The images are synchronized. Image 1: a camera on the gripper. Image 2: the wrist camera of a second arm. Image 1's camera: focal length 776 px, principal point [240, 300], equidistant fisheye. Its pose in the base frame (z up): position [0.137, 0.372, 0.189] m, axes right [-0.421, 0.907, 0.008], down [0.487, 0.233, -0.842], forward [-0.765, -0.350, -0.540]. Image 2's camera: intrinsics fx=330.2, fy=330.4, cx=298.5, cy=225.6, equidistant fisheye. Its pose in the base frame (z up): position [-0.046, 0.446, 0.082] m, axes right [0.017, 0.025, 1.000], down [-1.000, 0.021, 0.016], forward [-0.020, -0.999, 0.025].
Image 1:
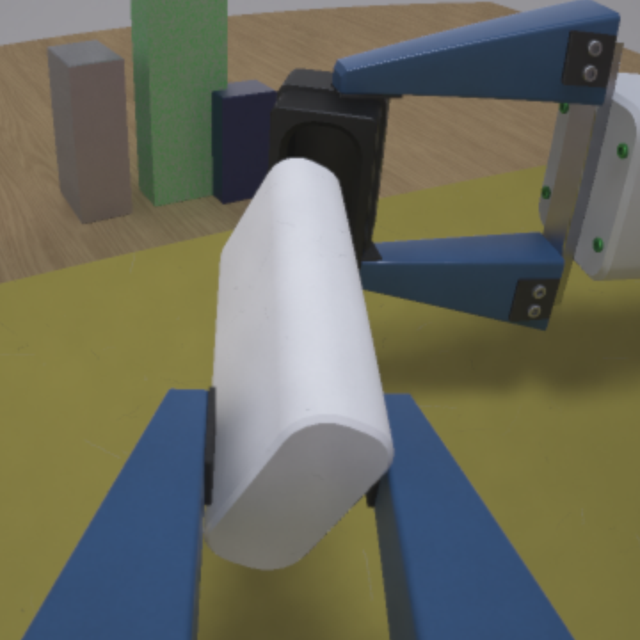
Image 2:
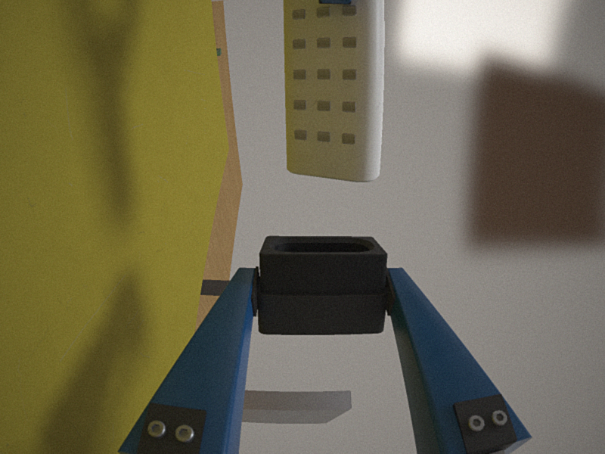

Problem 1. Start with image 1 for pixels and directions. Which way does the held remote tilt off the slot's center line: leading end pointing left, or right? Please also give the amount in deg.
13.2° left

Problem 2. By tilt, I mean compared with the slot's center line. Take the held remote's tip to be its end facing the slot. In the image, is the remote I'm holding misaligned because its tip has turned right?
No

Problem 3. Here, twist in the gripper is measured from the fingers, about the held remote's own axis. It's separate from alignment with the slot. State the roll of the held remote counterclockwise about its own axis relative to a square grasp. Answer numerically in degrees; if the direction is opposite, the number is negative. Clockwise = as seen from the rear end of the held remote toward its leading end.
-26.2

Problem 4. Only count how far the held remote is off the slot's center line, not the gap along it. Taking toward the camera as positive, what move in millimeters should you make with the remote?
-2 mm

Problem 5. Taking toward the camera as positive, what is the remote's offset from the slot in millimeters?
2 mm

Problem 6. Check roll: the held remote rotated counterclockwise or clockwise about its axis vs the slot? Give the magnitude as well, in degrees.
26.2° clockwise
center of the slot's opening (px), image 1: [317, 193]
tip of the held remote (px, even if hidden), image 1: [278, 225]
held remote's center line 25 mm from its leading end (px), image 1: [282, 279]
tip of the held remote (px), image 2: [332, 172]
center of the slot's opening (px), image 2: [322, 244]
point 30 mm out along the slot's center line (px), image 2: [323, 172]
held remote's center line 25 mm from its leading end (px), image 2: [333, 113]
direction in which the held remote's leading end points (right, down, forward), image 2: [0.01, 0.90, 0.43]
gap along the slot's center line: 30 mm
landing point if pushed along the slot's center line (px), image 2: [330, 241]
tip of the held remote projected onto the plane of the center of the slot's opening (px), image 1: [299, 178]

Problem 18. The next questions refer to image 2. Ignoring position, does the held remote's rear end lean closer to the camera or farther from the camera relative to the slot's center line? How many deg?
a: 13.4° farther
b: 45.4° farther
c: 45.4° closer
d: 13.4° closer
d

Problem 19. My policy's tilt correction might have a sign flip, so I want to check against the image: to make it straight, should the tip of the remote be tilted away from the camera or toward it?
The tip should be tilted toward the camera.
